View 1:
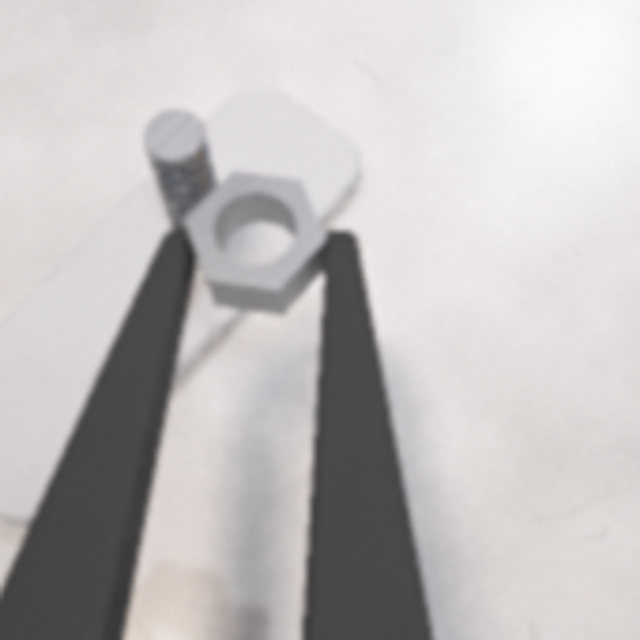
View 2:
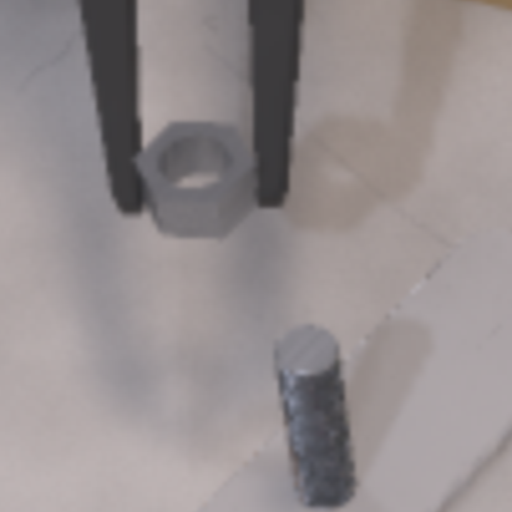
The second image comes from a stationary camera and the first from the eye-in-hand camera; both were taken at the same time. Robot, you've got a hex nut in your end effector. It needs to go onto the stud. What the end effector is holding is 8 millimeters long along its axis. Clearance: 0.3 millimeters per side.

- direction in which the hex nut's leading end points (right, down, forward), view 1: [0.03, 0.52, 0.85]
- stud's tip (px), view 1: (173, 133)
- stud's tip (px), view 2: (306, 348)
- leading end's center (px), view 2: (201, 199)
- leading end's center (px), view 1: (260, 257)
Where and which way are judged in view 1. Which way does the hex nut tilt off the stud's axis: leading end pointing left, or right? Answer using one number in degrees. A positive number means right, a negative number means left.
0
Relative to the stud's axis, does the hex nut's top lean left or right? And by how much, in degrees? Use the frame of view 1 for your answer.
0°
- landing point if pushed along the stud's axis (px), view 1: (265, 280)
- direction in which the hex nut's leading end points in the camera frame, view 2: [0.01, 0.59, 0.81]
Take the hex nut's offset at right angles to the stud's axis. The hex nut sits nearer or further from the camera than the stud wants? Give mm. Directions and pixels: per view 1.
Nearer, 27.6 mm.
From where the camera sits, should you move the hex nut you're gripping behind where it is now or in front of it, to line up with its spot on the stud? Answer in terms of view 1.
Behind
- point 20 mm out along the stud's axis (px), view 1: (151, 56)
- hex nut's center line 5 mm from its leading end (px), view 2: (197, 177)
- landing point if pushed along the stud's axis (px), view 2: (206, 231)
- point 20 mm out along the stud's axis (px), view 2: (294, 259)
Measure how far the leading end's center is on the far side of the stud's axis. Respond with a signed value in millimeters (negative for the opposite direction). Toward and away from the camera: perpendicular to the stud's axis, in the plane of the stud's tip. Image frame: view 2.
26.0
